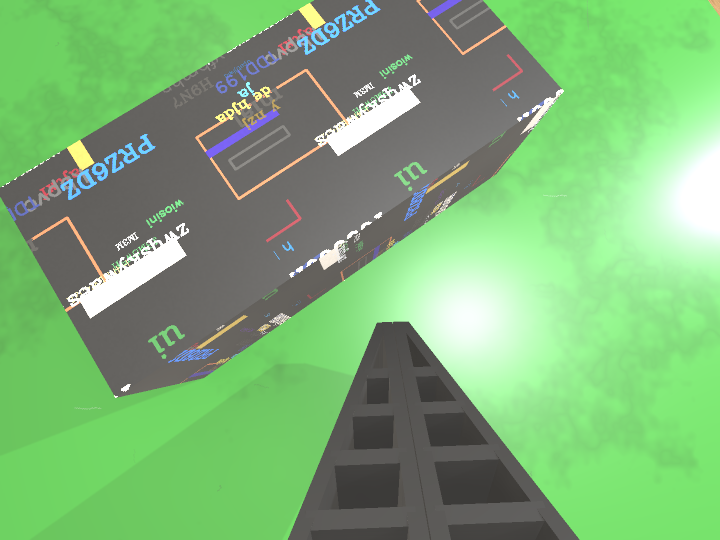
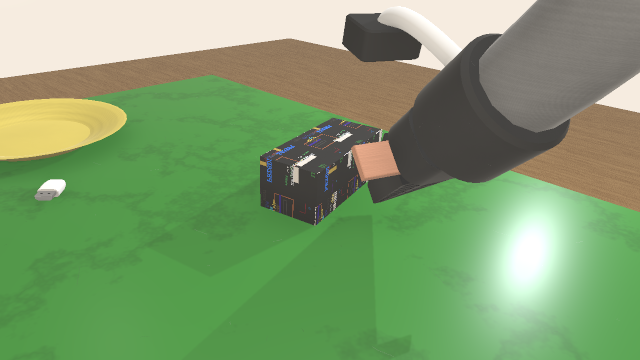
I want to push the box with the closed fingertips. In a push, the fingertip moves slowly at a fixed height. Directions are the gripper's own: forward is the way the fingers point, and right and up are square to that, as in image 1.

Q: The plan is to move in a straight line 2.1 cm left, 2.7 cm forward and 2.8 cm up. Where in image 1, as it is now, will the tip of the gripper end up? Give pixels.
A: (320, 220)

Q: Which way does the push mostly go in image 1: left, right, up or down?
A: up

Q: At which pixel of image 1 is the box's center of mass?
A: (302, 180)

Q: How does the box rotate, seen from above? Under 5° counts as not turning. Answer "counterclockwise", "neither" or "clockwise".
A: neither
